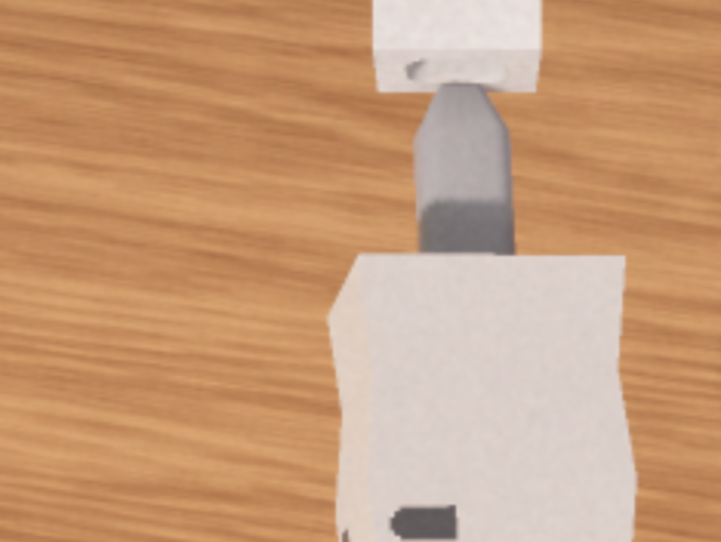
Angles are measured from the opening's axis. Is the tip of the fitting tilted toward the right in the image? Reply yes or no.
no
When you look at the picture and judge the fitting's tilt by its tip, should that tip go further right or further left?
The tip should go further right.
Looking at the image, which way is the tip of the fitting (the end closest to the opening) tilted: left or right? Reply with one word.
left
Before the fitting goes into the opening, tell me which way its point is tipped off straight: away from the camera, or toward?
Away
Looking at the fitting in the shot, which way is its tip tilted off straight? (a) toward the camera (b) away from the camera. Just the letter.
b
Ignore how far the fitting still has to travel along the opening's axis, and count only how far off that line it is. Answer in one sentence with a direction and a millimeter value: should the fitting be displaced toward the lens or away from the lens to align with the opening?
It should be displaced 3 mm toward the lens.
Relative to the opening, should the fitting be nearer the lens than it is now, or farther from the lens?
Nearer
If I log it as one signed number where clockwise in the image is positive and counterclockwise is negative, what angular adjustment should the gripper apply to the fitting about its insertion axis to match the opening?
-11°
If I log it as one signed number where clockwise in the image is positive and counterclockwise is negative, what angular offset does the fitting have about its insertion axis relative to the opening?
11°
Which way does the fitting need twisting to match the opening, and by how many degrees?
Counterclockwise, 11°
